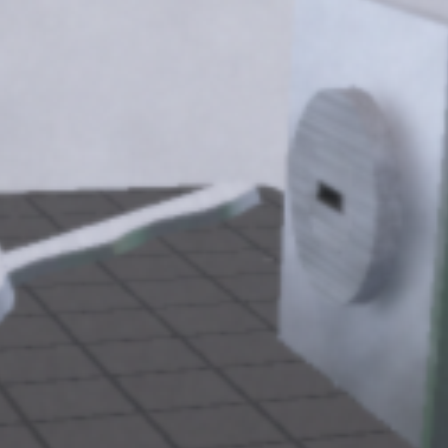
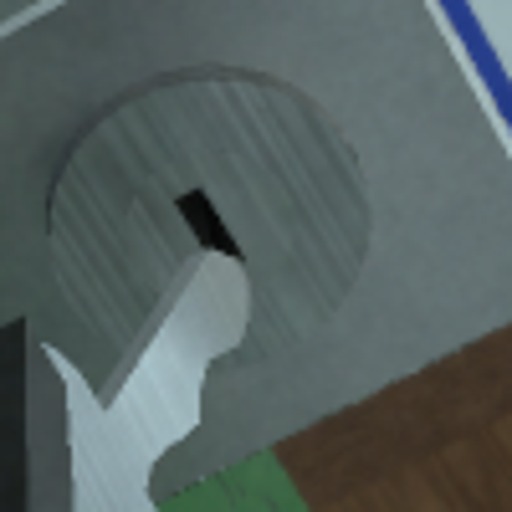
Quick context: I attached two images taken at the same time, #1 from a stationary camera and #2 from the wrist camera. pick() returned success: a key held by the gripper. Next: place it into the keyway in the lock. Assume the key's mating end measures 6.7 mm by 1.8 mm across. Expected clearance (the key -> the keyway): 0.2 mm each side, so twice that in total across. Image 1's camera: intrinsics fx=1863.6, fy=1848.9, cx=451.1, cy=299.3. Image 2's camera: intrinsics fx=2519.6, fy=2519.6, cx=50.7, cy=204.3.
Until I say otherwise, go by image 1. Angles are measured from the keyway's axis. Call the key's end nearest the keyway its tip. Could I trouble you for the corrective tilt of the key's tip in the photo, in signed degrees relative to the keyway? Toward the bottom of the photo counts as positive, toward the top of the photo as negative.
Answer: +16°
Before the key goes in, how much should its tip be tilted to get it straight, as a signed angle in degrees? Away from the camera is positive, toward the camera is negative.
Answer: +15°
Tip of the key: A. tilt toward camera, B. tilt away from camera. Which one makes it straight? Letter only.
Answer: B
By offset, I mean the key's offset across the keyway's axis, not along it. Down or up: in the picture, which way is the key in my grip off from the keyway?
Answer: up
